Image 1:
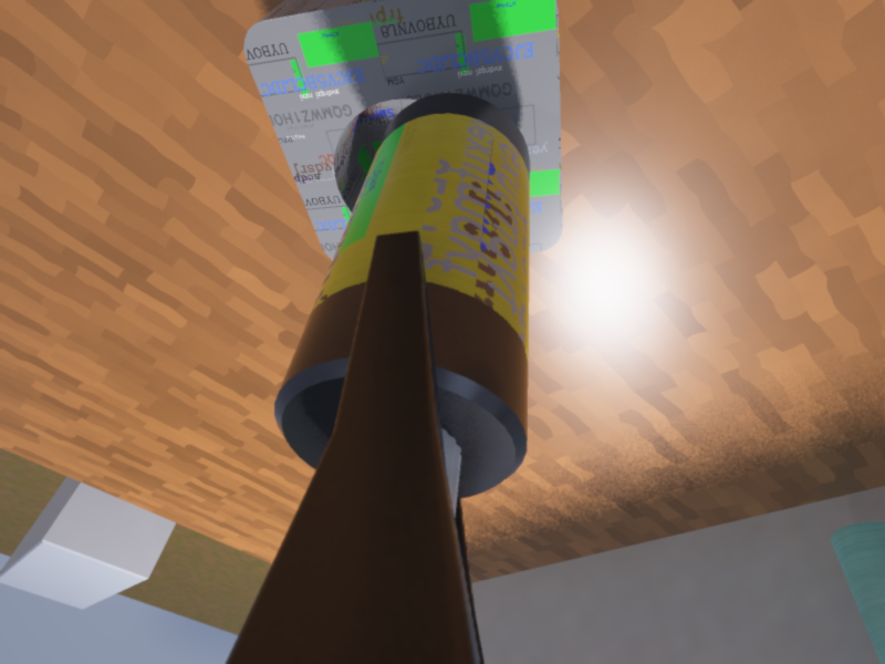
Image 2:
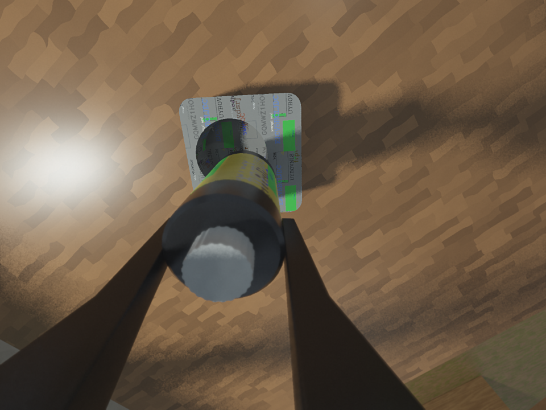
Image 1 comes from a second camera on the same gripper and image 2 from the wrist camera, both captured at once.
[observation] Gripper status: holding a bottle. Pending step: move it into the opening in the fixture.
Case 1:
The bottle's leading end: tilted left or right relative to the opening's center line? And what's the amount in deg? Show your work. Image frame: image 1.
Leading end at [454, 166]
50 mm back along its center line: [433, 270]
If it were straight, that would be at [432, 264]
The difference has a component of 2.8 px right
At about 4.09 px/mm, that's 2.8 / 4.09 = 0.7 mm
Its back end leans asin(0.7 / 50) = 1° that way, so its leading end points left
Answer: left, 1°
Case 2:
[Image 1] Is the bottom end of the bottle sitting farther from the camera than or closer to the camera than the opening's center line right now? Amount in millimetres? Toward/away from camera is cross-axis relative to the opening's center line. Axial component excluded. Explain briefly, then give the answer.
Leading end at [454, 166], opening at [412, 180]
Gap along the axis ≈ 10.8 mm
Pushed straight in, it lands at [457, 150]
Its miss has a component of 42.3 px closer to the camera
Scale that way ≈ 2.75 px/mm
Offset = 42.3 / 2.75 = 15.4 mm
Answer: closer, 15.4 mm
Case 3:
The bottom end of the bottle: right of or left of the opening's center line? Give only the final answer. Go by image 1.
right
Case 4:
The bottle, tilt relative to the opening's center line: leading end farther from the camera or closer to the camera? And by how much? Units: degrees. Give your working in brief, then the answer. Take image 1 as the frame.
If it were straight, the bottle would be seen about 28° from end-on
It's seen about 30° from end-on
Its back end leans 30 - 28 = 2° farther from the camera, so its leading end points closer to the camera
Answer: closer, 2°
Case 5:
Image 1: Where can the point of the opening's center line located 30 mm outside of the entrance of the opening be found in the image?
[396, 229]
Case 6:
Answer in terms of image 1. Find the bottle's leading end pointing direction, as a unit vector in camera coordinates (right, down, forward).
[0.12, -0.73, 0.67]
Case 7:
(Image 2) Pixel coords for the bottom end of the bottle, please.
[245, 181]
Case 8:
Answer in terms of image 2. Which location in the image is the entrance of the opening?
[232, 156]
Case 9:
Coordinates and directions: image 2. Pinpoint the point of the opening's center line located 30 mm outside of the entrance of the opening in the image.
[227, 164]
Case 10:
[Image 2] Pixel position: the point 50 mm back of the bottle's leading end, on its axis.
[237, 205]
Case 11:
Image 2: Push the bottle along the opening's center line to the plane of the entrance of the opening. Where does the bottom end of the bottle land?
[245, 177]
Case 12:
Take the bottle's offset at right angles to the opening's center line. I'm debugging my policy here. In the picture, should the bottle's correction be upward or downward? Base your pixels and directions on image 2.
Upward
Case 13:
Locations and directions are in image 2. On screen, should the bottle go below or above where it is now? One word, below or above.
above
